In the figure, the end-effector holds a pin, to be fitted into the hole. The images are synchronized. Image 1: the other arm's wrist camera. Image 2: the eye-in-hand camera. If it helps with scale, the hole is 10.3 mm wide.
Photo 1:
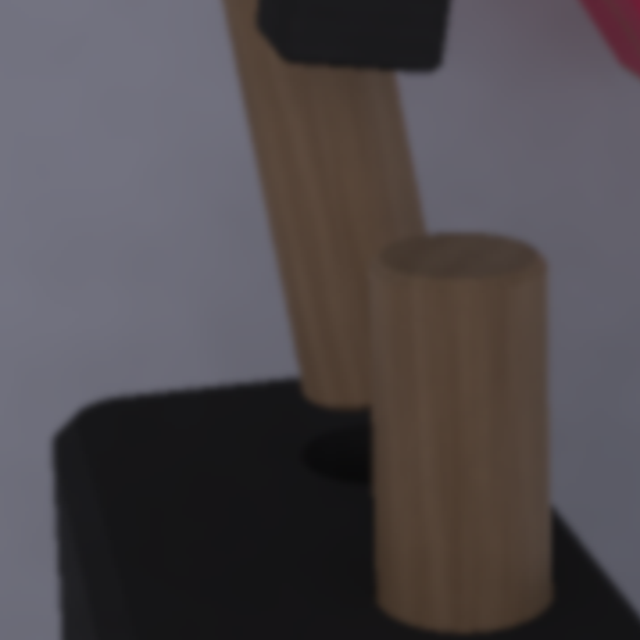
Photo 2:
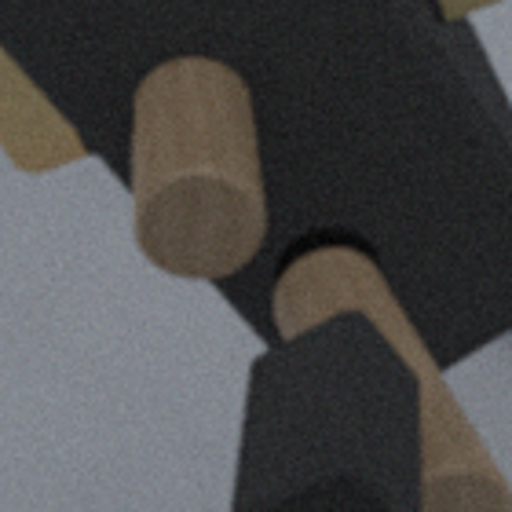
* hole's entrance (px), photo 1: (377, 453)
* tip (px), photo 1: (379, 383)
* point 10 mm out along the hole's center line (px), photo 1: (374, 308)
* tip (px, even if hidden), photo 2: (326, 295)
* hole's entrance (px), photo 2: (327, 275)
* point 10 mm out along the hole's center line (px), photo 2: (339, 335)
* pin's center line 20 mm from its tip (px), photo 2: (392, 417)
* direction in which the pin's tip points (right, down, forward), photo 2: [-0.28, -0.41, 0.87]
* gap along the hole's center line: 5 mm
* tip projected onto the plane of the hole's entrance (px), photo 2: (320, 264)
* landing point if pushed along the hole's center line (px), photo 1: (381, 461)
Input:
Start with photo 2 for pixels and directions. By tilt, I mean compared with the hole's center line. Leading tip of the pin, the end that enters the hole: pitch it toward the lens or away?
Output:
Toward the lens
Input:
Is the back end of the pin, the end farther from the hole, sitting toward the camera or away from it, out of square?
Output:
Toward the camera
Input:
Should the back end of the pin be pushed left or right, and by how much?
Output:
Left, 9°
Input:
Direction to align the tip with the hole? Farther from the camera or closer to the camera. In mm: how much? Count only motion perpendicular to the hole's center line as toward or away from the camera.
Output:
1 mm farther
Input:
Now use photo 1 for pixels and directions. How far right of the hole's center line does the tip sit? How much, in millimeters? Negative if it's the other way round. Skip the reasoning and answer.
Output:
0
